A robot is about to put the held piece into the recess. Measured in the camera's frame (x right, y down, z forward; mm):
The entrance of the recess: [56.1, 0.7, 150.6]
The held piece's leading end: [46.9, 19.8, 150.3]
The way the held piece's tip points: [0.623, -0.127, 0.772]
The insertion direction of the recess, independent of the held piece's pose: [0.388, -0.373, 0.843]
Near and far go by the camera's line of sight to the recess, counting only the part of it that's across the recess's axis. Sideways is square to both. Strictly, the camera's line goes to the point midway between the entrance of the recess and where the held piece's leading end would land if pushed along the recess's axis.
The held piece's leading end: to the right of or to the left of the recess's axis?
left
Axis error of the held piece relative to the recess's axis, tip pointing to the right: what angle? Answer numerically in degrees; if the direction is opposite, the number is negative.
17
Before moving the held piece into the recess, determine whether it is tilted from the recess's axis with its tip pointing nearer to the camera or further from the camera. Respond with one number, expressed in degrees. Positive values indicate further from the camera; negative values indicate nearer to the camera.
11
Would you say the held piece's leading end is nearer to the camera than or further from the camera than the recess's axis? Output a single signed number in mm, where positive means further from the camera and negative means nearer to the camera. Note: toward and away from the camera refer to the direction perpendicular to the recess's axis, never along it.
17.5
